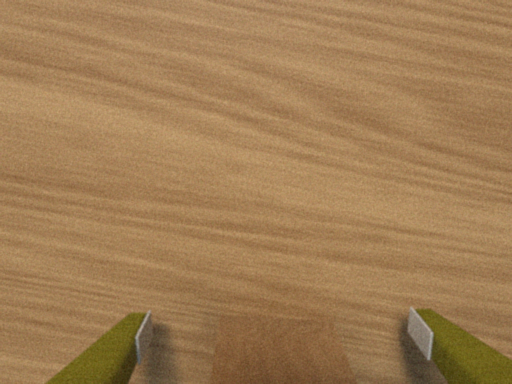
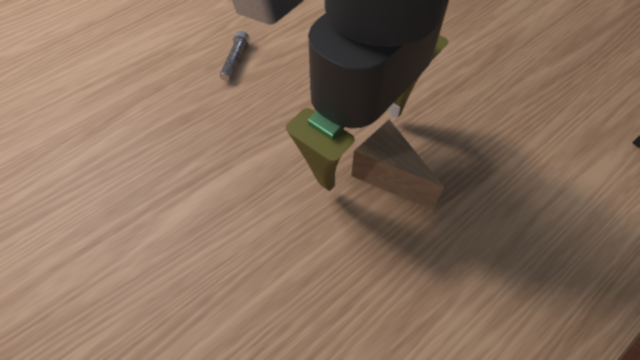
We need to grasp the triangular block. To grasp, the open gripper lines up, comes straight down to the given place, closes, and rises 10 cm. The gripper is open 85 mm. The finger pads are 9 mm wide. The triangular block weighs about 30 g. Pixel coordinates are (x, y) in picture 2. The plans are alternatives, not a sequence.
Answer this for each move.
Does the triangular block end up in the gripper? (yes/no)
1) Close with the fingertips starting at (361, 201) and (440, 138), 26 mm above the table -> yes
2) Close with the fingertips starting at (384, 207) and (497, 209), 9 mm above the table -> no
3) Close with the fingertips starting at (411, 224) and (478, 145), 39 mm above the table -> no
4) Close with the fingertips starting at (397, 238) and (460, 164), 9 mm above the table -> yes
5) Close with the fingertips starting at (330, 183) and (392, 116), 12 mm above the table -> no
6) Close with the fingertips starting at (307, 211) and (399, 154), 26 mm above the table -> no
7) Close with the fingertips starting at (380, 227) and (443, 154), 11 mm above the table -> yes
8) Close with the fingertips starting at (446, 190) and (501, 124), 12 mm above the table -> no
